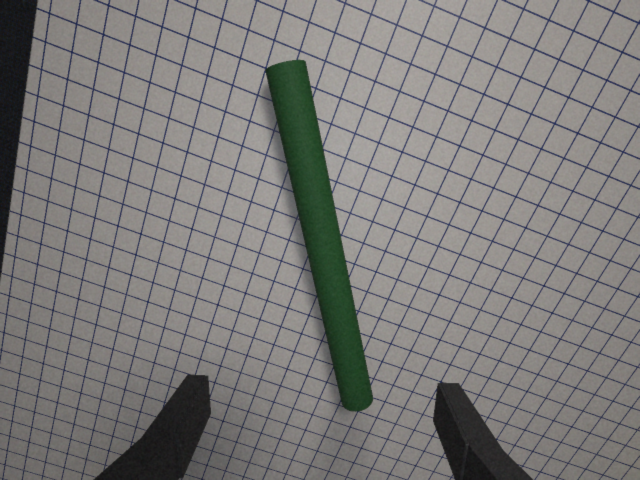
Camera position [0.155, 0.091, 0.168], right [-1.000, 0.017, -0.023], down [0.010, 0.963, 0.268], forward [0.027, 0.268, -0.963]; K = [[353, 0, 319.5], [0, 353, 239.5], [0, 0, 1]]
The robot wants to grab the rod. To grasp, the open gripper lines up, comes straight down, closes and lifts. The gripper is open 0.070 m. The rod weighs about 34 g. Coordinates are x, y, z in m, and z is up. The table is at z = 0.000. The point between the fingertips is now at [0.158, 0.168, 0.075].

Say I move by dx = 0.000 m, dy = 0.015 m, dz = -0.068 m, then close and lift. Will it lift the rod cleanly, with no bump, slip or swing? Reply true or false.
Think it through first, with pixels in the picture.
Open fingertips: [255, 326] and [392, 330]
Their height above the table: 0.007 m
Way in: clear.
The fingers overlap it by 0.010 m from their tips.
Width at the pads: 0.018 m
Once gripped, the pads press on it head-on.
Weight: about 34 g
Center of mass: [326, 254], 0.041 m horizontally from the middle of where it's gripped
The pads can hold that.
Answer: true

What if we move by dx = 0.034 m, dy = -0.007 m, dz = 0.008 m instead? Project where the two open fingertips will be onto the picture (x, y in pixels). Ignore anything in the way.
[81, 393] and [323, 401]

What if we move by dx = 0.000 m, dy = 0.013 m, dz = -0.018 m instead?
[229, 390] and [418, 396]
